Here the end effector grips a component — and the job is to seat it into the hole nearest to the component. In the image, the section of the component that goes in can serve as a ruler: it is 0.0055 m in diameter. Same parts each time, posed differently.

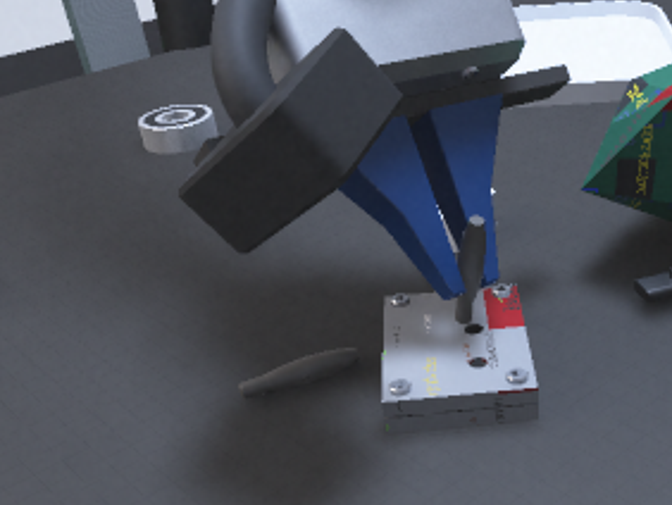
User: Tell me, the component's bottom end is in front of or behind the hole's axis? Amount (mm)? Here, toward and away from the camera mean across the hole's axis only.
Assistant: behind, 4.4 mm
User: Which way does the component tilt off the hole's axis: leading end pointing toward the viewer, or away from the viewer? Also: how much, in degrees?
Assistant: away, 14°

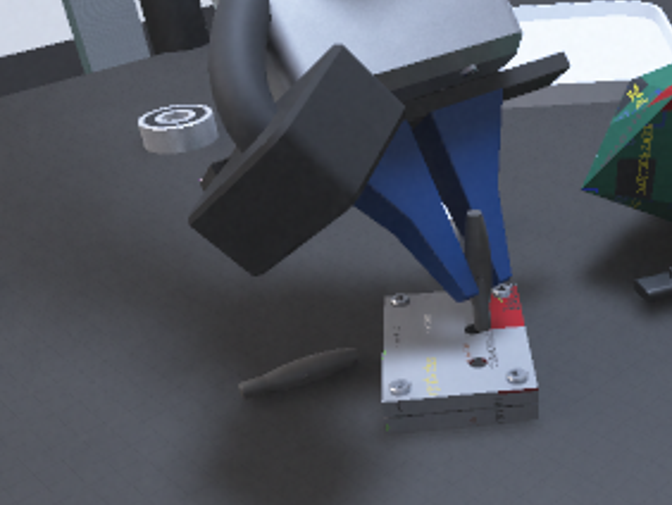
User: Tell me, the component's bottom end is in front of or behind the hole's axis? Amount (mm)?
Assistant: 0.0 mm
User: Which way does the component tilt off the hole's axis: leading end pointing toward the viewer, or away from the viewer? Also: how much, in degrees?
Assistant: 0°

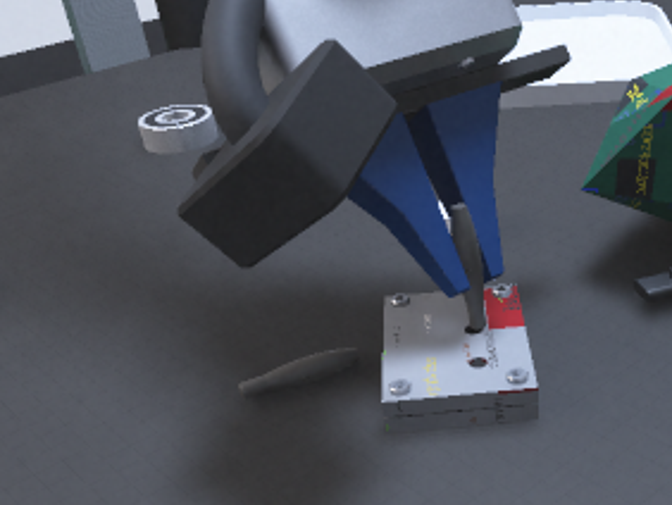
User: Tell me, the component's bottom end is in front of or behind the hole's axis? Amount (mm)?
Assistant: in front, 0.9 mm
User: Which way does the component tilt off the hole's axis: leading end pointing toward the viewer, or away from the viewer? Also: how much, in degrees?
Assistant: toward, 6°

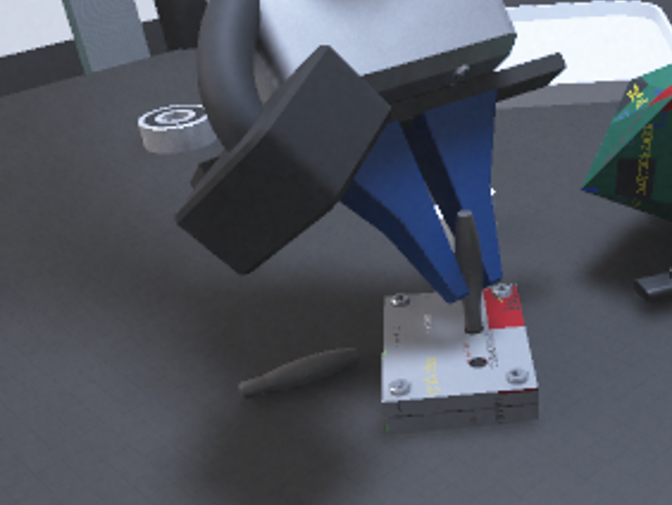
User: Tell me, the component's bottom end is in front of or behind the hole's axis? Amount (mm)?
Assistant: 0.0 mm
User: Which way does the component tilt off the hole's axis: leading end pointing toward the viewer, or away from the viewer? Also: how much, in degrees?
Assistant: 0°

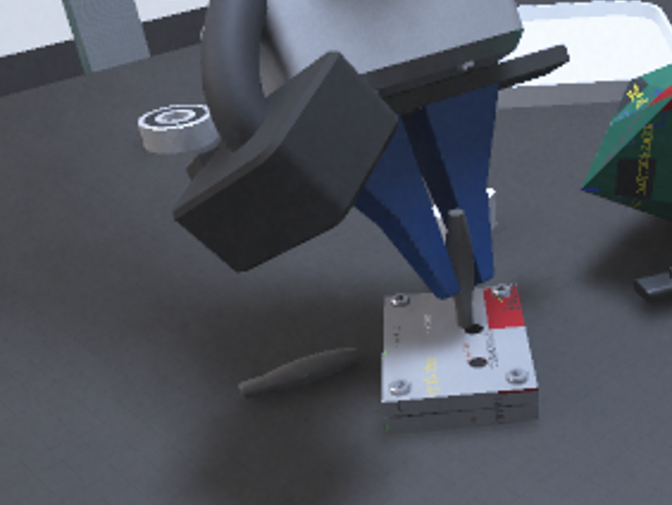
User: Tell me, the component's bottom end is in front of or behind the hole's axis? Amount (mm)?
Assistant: behind, 3.1 mm
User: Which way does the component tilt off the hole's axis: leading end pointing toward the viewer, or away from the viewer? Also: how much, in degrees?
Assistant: away, 3°

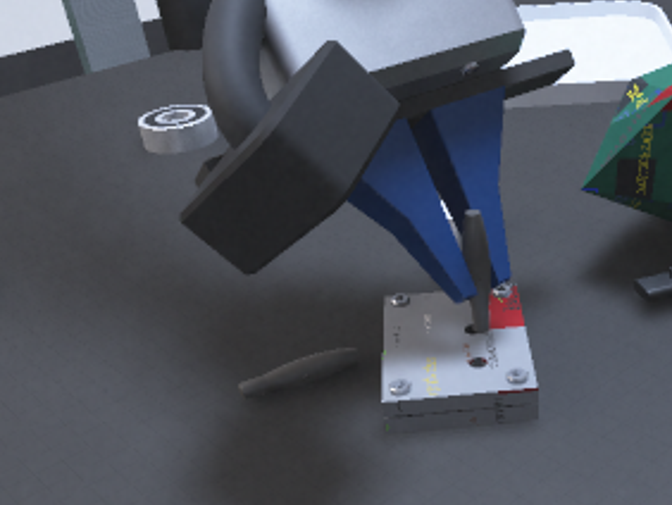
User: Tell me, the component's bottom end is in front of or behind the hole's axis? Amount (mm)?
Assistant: in front, 3.8 mm
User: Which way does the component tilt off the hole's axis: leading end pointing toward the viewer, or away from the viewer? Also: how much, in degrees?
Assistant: 0°

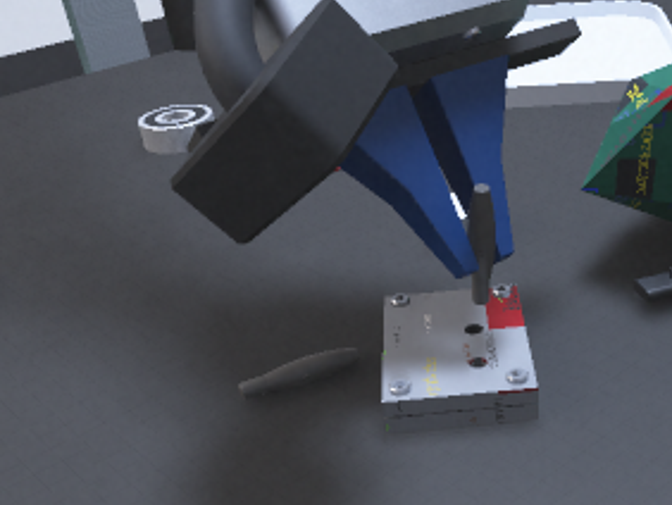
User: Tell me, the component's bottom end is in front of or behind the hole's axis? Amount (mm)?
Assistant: in front, 4.2 mm
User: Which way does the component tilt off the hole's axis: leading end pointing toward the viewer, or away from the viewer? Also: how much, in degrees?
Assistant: away, 10°

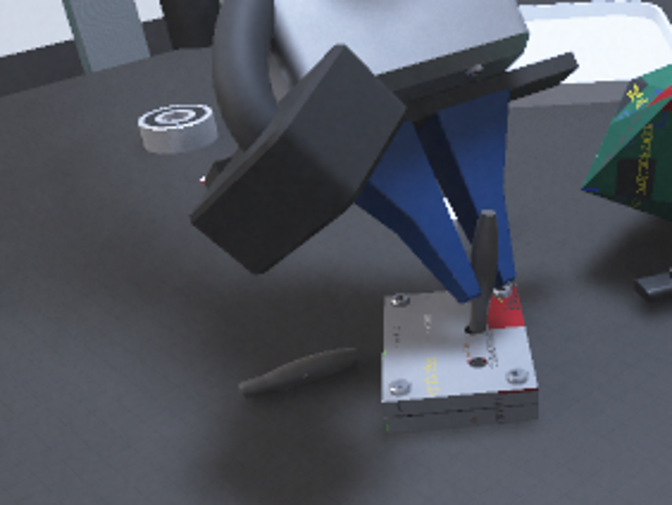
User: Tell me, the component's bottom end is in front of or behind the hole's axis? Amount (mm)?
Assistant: in front, 1.4 mm
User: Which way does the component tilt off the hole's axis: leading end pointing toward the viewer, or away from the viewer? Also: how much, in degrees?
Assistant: toward, 1°
